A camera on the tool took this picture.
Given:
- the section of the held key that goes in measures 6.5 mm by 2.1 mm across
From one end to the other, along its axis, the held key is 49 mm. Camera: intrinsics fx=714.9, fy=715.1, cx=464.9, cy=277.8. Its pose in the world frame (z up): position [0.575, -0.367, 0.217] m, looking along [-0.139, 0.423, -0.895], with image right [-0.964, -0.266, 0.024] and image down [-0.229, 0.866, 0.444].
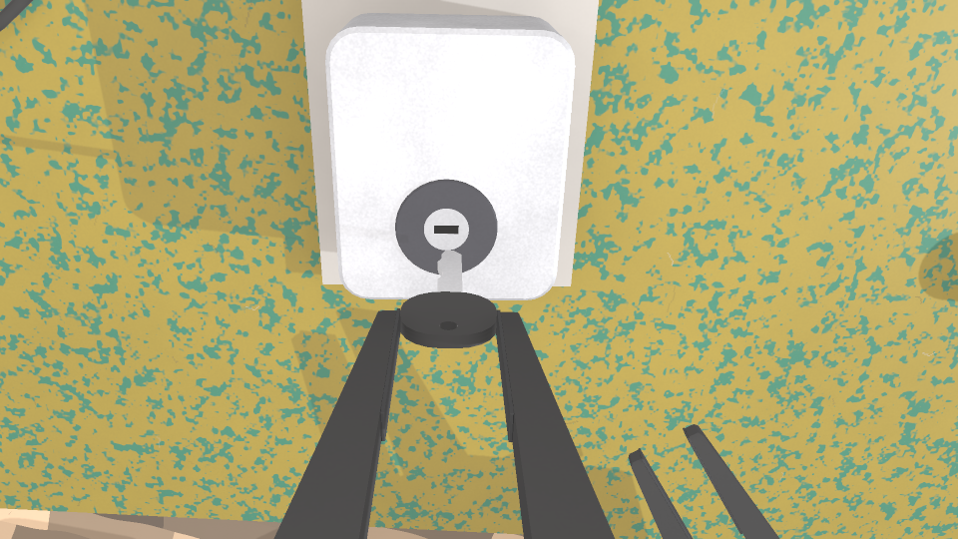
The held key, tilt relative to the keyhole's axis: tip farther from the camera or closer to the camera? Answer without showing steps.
farther

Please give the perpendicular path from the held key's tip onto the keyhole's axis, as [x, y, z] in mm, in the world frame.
[1.9, -4.2, 0.0]

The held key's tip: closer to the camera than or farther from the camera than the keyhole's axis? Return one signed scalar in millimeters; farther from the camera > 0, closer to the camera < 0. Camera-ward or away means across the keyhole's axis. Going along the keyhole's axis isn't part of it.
4.5

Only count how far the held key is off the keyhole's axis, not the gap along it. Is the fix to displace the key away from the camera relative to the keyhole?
No

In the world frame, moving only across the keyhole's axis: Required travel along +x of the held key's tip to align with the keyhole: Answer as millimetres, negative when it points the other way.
1.9

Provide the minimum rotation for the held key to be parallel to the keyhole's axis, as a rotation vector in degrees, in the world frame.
[-2, -1, 0]

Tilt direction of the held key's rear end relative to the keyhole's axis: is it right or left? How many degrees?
0°

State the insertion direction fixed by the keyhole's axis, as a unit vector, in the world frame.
[0.00, 0.00, -1.00]
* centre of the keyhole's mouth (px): (446, 229)
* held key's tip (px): (449, 253)
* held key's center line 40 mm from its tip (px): (448, 321)
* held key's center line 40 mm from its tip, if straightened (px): (450, 328)
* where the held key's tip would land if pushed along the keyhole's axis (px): (449, 244)
